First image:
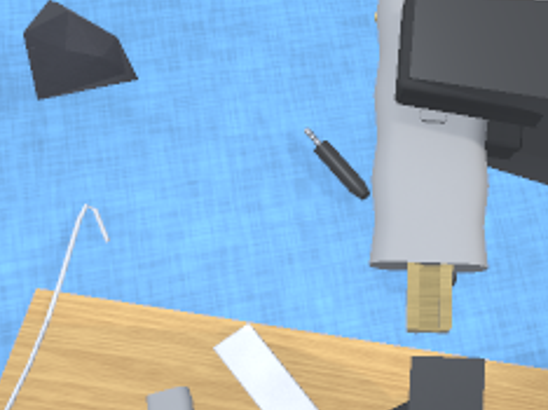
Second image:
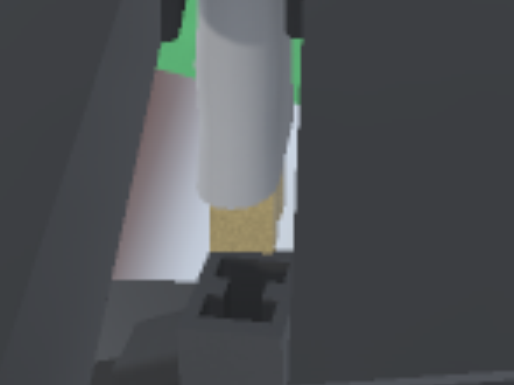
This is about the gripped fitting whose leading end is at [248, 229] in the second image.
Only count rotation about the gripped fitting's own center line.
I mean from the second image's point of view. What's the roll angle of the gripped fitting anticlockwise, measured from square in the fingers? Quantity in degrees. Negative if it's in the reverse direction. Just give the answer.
-6.5
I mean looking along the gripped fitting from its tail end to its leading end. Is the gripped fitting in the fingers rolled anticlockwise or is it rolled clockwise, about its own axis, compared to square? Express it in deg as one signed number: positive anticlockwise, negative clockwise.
-6.5
